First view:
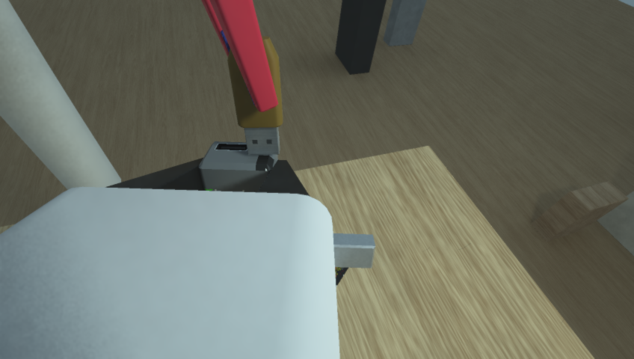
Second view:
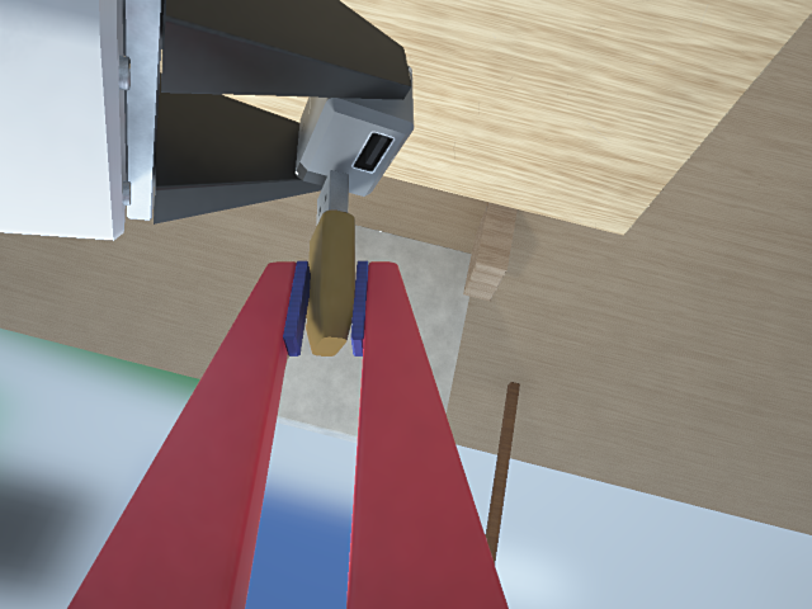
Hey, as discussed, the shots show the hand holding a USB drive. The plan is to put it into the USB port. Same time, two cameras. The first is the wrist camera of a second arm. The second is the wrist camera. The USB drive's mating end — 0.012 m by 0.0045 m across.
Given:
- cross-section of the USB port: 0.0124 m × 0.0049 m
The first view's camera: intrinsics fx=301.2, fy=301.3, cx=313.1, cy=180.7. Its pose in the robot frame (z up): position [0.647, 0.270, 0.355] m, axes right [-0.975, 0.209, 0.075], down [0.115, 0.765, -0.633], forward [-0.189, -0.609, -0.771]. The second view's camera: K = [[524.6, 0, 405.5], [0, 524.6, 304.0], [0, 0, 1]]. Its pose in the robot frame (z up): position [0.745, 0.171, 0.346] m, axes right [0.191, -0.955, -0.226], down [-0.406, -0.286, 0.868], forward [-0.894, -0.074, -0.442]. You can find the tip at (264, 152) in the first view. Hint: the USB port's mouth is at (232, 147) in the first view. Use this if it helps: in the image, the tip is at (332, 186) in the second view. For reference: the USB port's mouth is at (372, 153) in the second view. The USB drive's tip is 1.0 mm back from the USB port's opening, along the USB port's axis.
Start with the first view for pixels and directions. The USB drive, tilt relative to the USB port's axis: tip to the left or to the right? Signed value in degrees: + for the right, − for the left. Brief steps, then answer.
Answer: Tip at (264, 152)
10 mm back along its center line: (261, 128)
If it were straight, that would be at (262, 128)
The difference has a component of 0.6 px to the left
At about 2.73 px/mm, that's 0.6 / 2.73 = 0.2 mm
Its back end leans asin(0.2 / 10) = 1° that way, so its tip points to the right
Final answer: 1

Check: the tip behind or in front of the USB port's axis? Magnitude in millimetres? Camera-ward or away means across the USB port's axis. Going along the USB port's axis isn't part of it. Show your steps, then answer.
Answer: The first view: tip at (264, 152), USB port at (232, 147)
The second view: tip at (332, 186), USB port at (372, 153)
Let g be the gap along the axis, d the offset away from the first view's camera, and s the offset to the right in the first view
s ≈ 12.2 mm
In the first view it looks -3.4 mm out along the axis: 0.87 g + 0.49 d - 0.03 s = -3.4
In the second view it looks -9.4 mm across the axis (right is positive): 0.99 d - 0.11 s = -9.4
Solving: g = 1.1 mm, d = -8.1 mm
Final answer: In front, 8.1 mm

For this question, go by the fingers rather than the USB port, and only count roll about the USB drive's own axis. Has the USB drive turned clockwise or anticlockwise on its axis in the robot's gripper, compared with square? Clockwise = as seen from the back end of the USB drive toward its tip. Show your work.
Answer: Across its tip, its midline runs from (248, 152) to (279, 151)
Square in the fingers, that would run from (249, 155) to (279, 148)
So it's rolled about 23° clockwise
Final answer: Clockwise

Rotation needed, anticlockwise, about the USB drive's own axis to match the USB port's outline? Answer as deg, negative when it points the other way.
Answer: -3

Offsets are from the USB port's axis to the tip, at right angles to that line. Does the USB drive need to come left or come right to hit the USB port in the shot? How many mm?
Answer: Left, 12.2 mm
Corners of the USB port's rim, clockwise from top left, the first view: (218, 143), (248, 144), (246, 150), (215, 149)
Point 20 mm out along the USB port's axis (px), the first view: (224, 99)
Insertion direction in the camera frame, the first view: [-0.02, 0.80, 0.60]
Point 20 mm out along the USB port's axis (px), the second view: (371, 230)
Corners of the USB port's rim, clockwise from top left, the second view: (372, 131), (394, 138), (372, 172), (352, 166)
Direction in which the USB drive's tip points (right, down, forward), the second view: [-0.04, -0.90, 0.43]
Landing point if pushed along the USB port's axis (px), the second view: (332, 183)
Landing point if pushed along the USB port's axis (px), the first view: (264, 154)

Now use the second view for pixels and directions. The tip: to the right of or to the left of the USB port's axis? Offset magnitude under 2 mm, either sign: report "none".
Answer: Left
